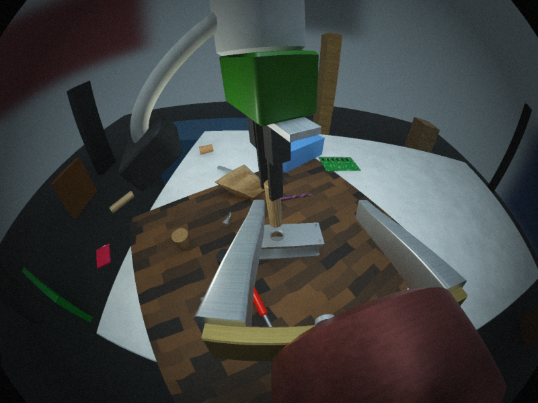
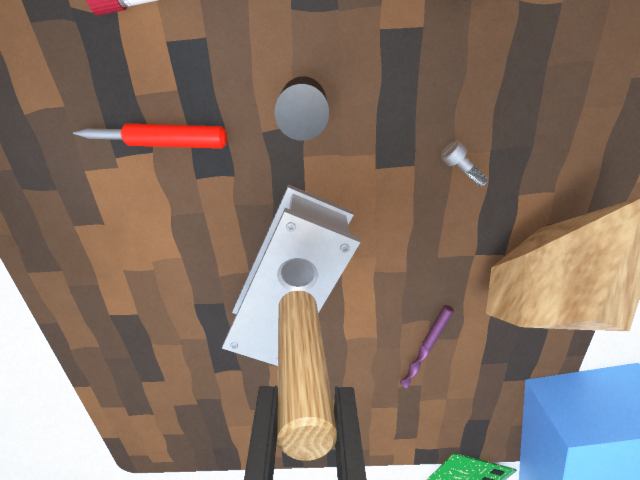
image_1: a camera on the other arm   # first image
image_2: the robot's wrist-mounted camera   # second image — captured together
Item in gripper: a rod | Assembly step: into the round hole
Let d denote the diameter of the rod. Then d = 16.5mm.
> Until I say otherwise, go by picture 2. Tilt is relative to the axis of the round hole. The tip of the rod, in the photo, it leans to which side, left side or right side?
left
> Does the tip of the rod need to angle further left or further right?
Further right
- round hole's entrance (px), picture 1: [277, 235]
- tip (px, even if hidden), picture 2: [297, 304]
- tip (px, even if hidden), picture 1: [276, 223]
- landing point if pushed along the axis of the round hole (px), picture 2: [299, 271]
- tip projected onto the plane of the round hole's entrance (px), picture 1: [275, 235]
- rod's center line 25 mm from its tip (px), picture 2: [300, 343]
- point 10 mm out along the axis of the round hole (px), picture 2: [297, 287]
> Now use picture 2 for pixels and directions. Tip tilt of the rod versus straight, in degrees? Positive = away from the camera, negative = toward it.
+5°
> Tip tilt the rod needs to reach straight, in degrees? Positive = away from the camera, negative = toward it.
-5°
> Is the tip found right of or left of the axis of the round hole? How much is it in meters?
0.001 m right
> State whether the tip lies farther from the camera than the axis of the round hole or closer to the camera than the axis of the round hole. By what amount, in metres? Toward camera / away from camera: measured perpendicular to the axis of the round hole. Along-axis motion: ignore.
0.003 m closer
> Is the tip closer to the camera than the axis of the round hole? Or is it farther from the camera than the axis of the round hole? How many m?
0.003 m closer
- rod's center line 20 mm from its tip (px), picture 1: [274, 212]
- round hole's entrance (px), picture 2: [297, 275]
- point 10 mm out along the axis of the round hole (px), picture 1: [277, 230]
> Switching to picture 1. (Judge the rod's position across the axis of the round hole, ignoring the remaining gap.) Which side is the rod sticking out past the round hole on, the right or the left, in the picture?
left
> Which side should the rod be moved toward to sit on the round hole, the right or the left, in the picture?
right
